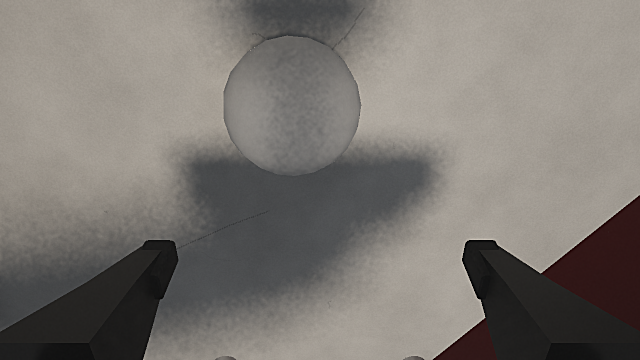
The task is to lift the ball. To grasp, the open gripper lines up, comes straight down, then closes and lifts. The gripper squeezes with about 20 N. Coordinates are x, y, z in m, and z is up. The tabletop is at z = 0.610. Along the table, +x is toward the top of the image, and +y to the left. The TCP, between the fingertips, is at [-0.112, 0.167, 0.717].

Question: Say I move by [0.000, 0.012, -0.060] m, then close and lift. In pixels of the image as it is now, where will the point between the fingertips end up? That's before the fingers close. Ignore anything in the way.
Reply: [291, 157]

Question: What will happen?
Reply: It slips out of the fingers as they lift.

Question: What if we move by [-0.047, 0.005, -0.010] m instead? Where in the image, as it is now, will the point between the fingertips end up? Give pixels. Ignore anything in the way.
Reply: [307, 334]

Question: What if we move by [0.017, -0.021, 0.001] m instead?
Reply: [398, 203]

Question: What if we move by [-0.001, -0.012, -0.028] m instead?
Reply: [355, 202]

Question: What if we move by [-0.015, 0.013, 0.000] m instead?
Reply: [279, 289]

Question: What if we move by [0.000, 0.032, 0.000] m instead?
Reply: [212, 250]

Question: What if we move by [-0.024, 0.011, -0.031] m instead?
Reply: [292, 247]
